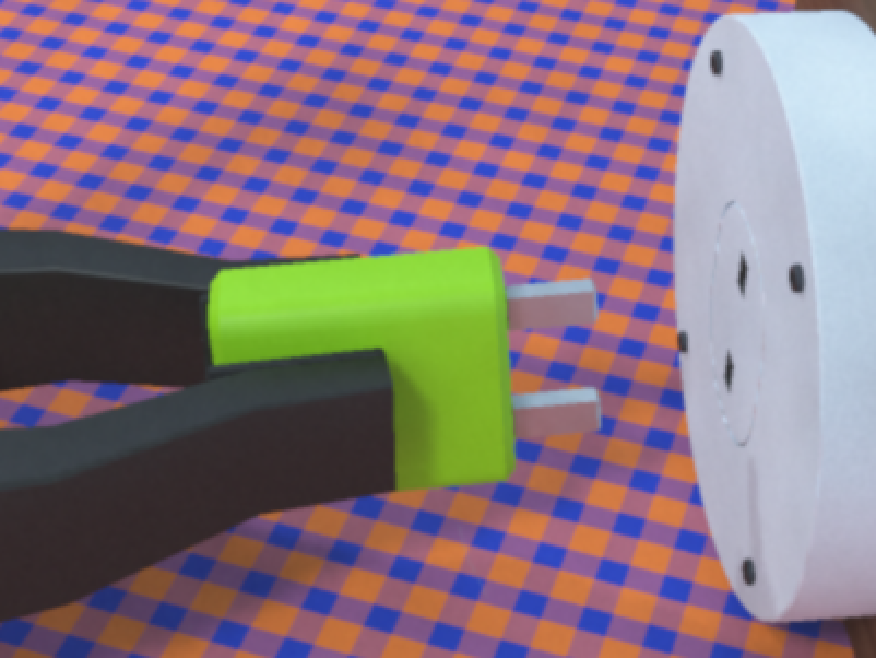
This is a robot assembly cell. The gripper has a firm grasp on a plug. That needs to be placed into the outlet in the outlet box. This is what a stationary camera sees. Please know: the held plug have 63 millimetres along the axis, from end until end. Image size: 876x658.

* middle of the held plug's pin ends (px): (597, 355)
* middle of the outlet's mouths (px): (735, 324)
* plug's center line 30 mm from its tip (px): (421, 372)
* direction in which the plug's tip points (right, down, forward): [0.99, -0.08, 0.07]
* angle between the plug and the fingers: 7 degrees
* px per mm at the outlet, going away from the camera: 1.4
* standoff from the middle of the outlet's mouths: 23.4 mm
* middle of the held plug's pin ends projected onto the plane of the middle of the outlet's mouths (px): (732, 347)

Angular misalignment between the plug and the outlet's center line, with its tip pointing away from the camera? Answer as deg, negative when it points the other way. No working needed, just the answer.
-4

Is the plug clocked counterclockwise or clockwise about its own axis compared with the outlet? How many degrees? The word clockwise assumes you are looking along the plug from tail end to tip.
counterclockwise, 9 degrees

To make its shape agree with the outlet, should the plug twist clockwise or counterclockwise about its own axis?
clockwise

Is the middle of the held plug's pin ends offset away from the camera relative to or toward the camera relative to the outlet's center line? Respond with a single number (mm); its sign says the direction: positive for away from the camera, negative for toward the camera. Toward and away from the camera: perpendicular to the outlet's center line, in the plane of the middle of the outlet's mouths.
3.8

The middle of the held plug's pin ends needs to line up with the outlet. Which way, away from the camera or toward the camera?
toward

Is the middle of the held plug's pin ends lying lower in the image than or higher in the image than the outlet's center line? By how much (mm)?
lower, 3.9 mm

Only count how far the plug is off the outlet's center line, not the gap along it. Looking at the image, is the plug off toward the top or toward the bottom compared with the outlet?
It's off toward the bottom of the image.

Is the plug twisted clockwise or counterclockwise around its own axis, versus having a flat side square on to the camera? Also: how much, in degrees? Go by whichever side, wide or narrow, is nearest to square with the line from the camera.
clockwise, 34 degrees
